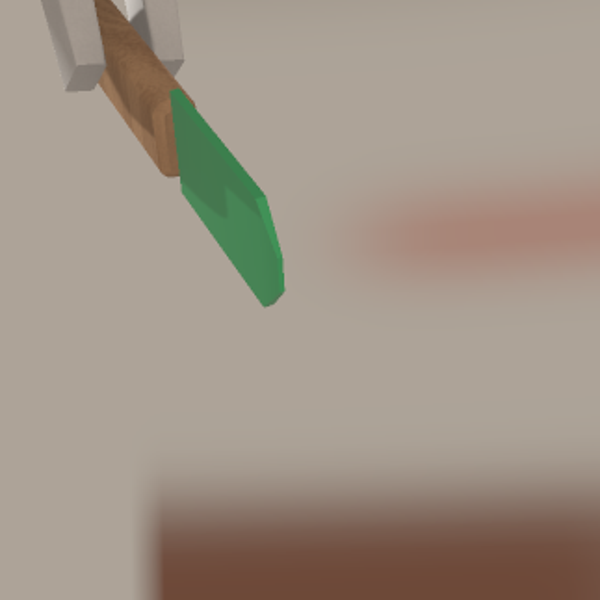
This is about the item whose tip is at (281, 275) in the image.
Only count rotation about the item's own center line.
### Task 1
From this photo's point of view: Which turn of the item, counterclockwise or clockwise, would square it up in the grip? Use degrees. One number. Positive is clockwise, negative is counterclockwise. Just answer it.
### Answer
11
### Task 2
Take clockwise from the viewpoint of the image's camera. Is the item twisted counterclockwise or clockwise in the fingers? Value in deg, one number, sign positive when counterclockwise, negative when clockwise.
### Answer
11
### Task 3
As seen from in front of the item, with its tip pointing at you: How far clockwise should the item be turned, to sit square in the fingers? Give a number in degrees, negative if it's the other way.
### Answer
11
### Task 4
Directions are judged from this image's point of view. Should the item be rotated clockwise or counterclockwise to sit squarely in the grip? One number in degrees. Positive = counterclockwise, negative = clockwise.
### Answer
-11
